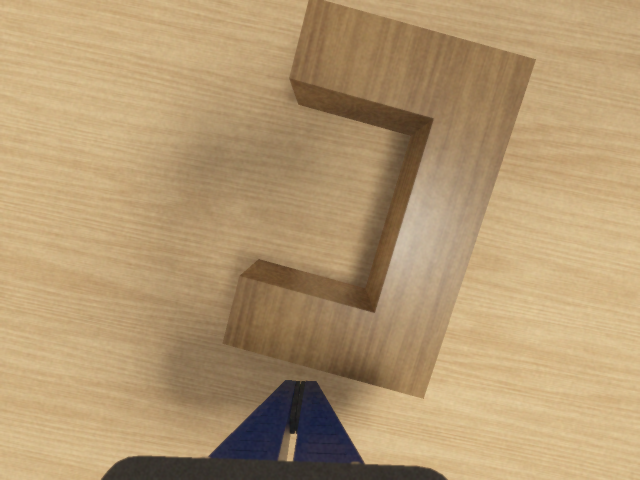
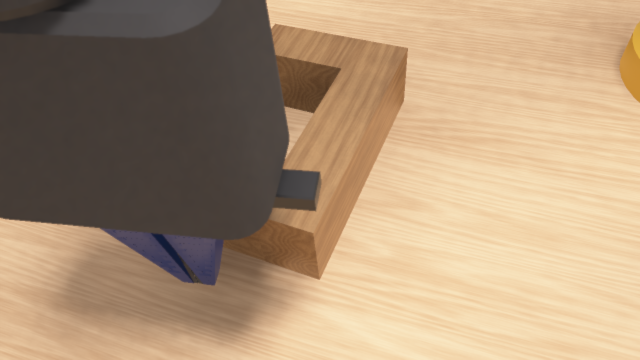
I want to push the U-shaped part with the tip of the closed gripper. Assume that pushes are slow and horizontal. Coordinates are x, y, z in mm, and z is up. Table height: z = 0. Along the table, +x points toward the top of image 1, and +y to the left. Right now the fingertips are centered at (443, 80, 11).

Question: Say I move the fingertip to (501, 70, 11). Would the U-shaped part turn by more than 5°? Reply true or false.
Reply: true

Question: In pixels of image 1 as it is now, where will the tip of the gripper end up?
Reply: (324, 241)

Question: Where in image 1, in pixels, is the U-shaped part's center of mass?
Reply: (384, 213)

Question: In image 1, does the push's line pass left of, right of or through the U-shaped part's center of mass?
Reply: Left of it

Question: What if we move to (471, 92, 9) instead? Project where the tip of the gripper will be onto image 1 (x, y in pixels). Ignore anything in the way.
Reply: (269, 317)

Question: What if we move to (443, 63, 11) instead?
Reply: (343, 388)
